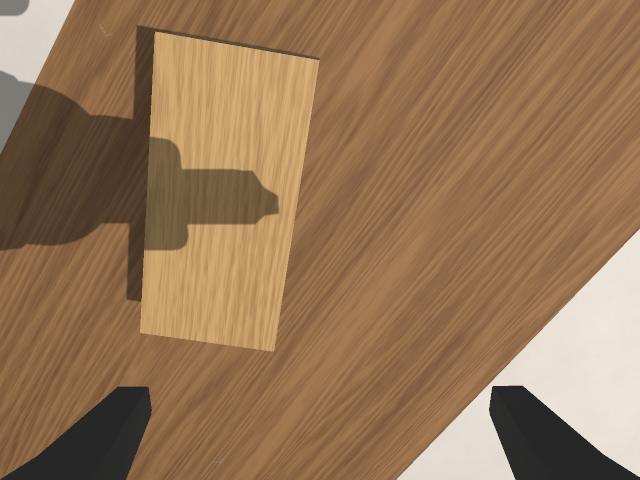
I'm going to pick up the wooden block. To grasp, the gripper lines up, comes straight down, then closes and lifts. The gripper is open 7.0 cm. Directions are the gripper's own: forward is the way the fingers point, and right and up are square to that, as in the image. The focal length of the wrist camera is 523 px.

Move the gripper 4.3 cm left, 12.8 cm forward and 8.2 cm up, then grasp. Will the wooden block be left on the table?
Yes

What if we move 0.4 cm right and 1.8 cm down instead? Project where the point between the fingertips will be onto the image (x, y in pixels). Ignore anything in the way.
(338, 465)

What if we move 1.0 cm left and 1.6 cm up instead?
(266, 332)

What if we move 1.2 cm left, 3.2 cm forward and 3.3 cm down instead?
(279, 422)

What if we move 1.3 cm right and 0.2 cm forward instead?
(384, 393)

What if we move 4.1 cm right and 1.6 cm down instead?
(509, 459)

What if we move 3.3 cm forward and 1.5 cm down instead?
(320, 366)
